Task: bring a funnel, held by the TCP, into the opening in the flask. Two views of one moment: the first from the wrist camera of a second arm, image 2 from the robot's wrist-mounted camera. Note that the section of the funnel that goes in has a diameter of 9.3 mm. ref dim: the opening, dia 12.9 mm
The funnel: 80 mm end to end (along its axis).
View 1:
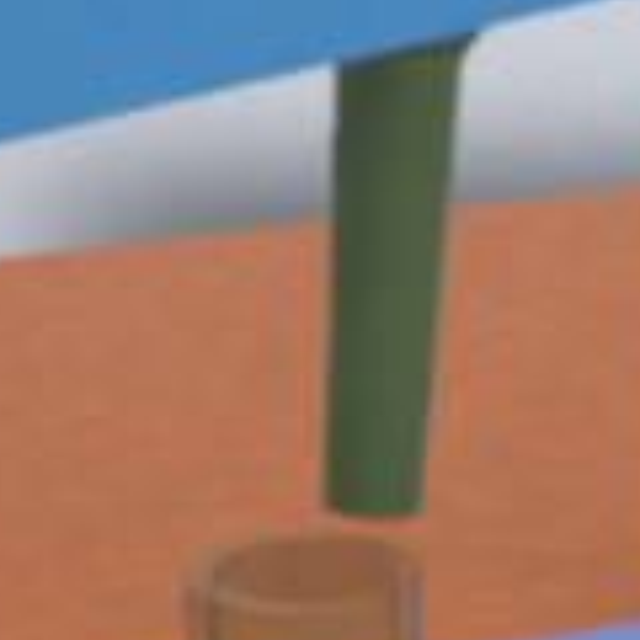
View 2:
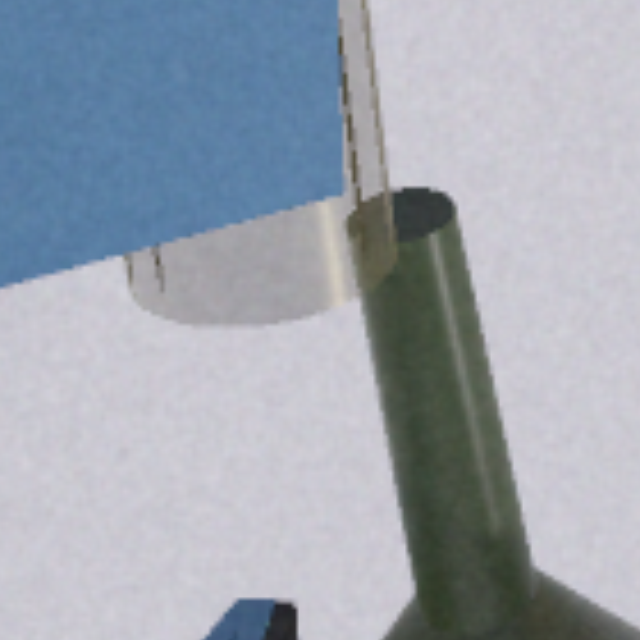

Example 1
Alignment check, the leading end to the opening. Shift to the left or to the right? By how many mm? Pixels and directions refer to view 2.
9.0 mm left
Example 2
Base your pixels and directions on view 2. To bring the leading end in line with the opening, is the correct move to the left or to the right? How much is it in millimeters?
9.0 mm left
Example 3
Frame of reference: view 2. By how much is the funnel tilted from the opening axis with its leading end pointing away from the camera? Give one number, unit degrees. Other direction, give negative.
-5
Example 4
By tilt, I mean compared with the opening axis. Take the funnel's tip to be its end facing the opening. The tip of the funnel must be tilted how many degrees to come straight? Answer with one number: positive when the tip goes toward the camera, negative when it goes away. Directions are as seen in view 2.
-5°
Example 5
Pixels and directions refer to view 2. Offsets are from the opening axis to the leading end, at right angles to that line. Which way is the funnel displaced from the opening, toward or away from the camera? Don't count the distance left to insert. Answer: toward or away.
away
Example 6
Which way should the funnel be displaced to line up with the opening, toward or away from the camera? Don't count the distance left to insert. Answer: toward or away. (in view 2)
toward
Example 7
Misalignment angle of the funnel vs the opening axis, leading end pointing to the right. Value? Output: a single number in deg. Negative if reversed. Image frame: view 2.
-5
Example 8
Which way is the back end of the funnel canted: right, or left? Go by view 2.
It's canted right.
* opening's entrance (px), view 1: [302, 569]
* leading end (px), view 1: [371, 508]
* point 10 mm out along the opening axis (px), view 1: [299, 431]
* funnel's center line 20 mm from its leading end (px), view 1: [387, 241]
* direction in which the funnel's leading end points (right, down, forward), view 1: [-0.06, 0.98, 0.16]
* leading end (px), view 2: [400, 215]
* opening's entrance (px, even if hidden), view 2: [264, 266]
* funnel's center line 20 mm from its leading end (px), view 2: [448, 451]
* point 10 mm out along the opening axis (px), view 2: [285, 404]
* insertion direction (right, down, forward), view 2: [-0.05, -0.90, -0.44]
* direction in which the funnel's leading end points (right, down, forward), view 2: [-0.10, -0.84, -0.53]
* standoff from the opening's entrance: 0.9 mm
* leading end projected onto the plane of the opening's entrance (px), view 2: [399, 203]
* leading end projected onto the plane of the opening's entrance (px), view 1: [371, 519]
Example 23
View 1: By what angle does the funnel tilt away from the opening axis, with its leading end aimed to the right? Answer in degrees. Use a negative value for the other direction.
-4
